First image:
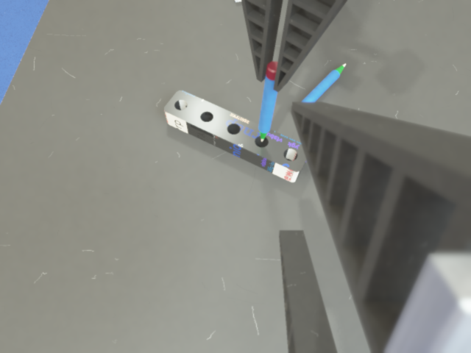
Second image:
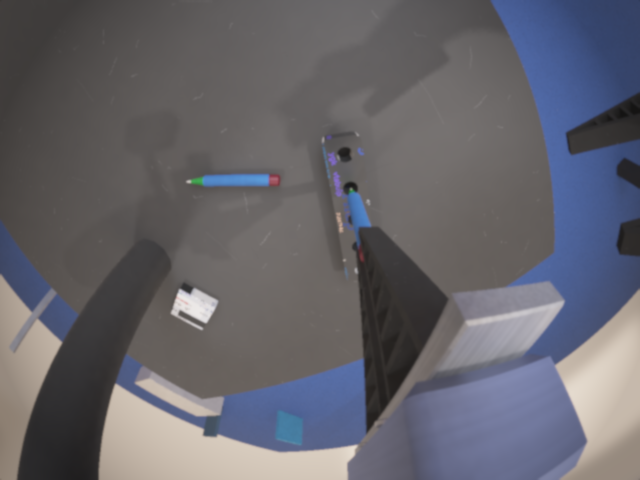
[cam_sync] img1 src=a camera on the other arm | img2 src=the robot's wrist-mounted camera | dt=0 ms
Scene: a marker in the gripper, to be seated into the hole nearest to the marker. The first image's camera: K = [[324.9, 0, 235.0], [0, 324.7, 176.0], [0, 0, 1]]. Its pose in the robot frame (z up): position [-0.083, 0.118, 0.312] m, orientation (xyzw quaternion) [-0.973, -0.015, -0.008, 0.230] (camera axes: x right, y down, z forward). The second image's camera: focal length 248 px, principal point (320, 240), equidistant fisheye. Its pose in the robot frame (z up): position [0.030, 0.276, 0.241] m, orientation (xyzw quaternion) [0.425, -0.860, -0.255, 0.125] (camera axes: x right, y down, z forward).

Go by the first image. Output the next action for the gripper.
It's lined up and straight, so push it straight in.
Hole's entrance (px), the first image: (261, 141)
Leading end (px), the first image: (262, 141)
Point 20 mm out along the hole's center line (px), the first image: (263, 130)
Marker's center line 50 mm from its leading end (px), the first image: (267, 111)
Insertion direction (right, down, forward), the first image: [-0.02, 0.45, 0.89]
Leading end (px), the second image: (350, 188)
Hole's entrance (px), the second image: (350, 188)
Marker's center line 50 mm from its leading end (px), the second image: (358, 213)
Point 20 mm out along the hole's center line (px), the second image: (353, 197)
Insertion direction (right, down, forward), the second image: [0.00, -0.54, 0.84]
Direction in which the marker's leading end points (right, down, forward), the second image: [0.00, -0.54, 0.84]
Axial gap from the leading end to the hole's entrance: 1.4 mm
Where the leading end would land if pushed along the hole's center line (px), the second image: (350, 188)
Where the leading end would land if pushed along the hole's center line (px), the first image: (261, 141)
